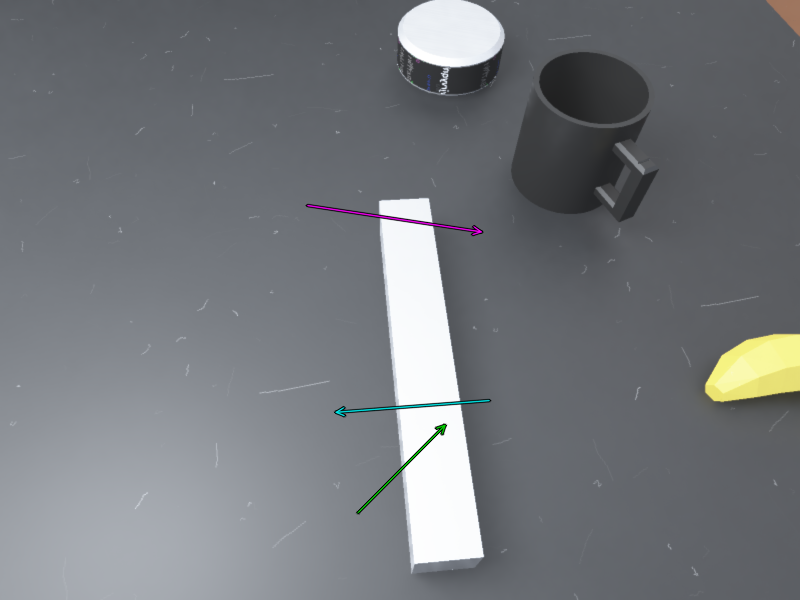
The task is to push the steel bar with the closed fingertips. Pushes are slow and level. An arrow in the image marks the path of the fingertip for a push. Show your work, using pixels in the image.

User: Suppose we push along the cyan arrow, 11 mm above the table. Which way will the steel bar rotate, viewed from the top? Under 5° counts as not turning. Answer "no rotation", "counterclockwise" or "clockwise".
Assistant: Center of mass: [421, 361]
Path: [489, 400] to [336, 412]
Looking along the push, its line passes 24 mm left of the center of mass.
Pushing on the left turns it clockwise.
Answer: clockwise
